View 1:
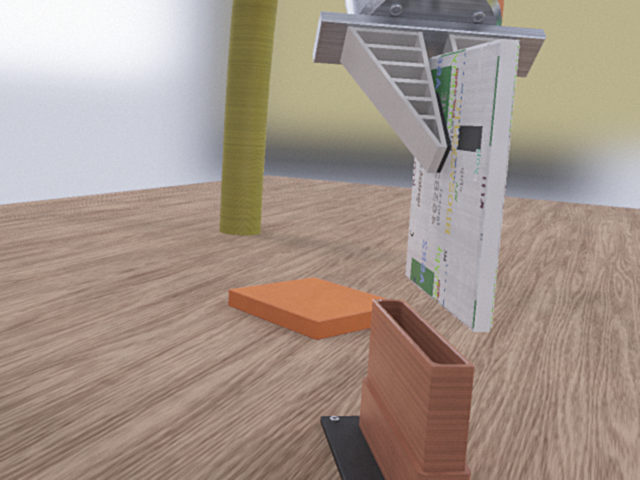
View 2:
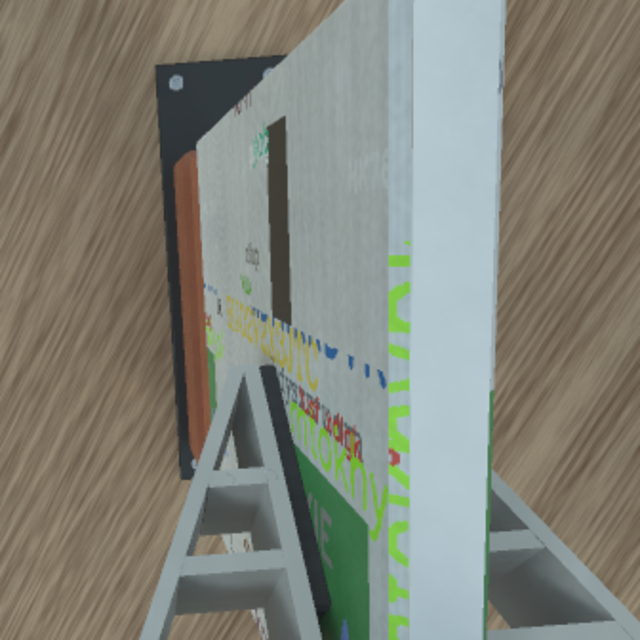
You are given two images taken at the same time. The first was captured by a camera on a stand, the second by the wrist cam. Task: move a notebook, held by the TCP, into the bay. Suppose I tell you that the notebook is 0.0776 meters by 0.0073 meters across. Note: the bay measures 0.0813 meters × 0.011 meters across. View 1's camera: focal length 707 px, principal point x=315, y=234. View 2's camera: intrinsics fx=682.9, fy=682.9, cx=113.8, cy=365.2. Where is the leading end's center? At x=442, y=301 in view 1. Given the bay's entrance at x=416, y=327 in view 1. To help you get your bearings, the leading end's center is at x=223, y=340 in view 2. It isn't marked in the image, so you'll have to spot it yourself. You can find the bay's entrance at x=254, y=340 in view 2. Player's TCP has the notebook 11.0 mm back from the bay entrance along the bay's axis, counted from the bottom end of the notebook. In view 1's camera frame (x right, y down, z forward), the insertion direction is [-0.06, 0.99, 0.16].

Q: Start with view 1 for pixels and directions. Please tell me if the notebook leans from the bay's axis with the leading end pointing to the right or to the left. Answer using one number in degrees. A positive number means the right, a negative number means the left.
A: 0
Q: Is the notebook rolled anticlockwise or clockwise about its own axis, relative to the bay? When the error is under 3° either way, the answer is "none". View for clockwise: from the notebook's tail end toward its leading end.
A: none
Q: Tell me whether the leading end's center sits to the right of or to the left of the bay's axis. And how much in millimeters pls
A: Right, 8.8 mm
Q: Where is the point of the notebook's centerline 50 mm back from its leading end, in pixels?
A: x=453, y=166
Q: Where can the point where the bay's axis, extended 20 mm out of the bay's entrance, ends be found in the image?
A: x=420, y=275
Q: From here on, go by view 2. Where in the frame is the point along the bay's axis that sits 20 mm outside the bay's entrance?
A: x=277, y=357
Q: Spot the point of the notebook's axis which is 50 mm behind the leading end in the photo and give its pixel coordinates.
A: x=291, y=401
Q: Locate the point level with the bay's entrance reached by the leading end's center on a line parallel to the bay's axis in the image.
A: x=215, y=332
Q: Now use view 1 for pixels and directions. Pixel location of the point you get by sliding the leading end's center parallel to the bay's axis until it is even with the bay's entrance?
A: x=439, y=329
